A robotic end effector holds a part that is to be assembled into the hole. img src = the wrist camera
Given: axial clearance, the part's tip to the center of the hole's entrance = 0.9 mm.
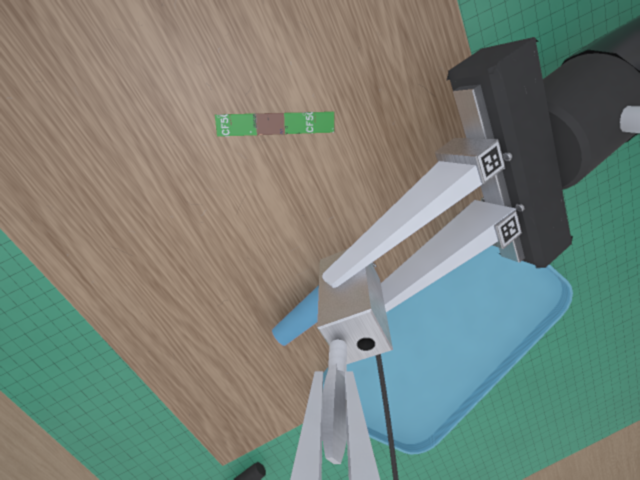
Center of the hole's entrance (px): (366, 344)
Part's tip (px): (338, 343)
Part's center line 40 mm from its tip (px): (334, 438)
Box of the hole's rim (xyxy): [357, 337, 375, 350]
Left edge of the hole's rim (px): (357, 344)
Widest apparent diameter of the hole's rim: 18 px
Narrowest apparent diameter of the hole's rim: 13 px
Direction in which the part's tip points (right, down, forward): [0.07, -0.70, 0.71]
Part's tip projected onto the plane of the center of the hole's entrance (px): (338, 341)

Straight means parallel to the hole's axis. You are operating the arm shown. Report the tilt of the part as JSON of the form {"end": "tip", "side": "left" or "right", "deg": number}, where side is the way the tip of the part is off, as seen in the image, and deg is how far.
{"end": "tip", "side": "right", "deg": 4}

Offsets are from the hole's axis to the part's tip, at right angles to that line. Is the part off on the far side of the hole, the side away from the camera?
No

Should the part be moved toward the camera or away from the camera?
away from the camera

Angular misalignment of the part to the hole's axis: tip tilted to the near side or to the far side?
Near side

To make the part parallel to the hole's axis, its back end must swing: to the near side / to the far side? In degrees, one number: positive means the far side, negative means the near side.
-13
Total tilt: 14 deg
